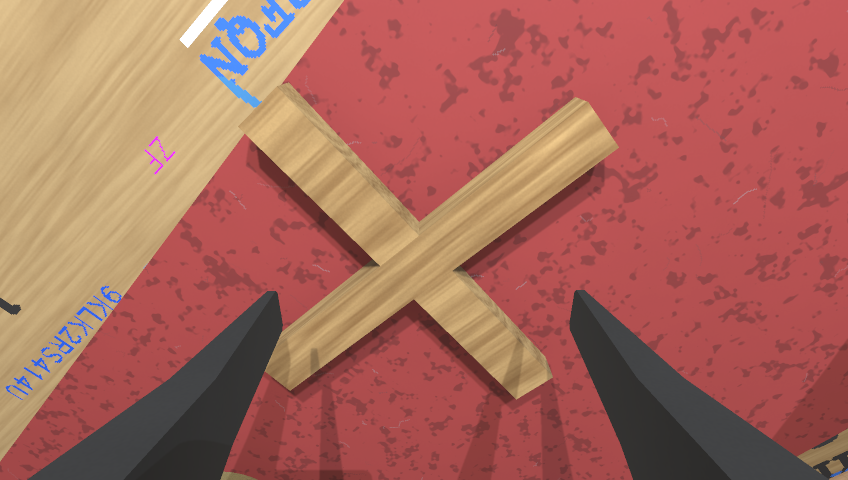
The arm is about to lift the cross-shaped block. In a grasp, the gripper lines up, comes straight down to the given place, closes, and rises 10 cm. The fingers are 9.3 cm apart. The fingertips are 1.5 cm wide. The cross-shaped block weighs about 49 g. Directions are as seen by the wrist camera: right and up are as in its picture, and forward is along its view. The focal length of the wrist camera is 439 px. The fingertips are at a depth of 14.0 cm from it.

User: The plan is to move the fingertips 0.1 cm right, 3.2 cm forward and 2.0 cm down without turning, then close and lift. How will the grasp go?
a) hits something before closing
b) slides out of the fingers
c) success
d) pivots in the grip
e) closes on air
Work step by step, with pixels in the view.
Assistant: Open fingertips: (309, 346) and (545, 346)
Their height above the table: 2.4 cm
Way in: clear.
Between the pads: nothing. They close 1.0 cm short of it.
Answer: e
